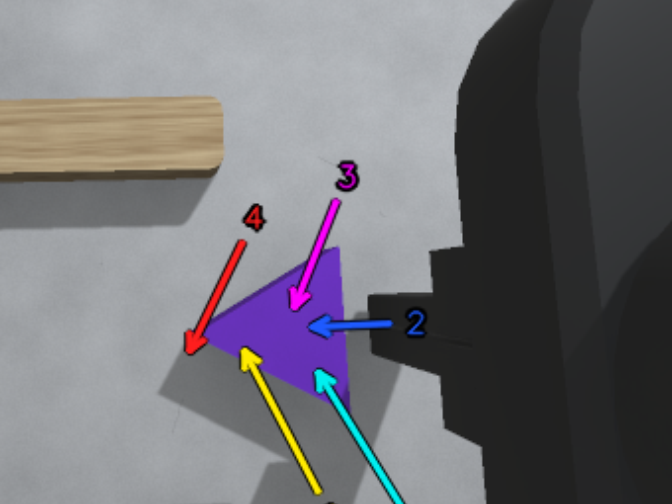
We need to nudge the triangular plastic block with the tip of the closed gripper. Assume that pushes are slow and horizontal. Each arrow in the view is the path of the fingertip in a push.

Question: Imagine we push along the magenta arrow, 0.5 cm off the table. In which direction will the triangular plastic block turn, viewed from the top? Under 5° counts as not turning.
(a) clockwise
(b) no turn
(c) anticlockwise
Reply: a
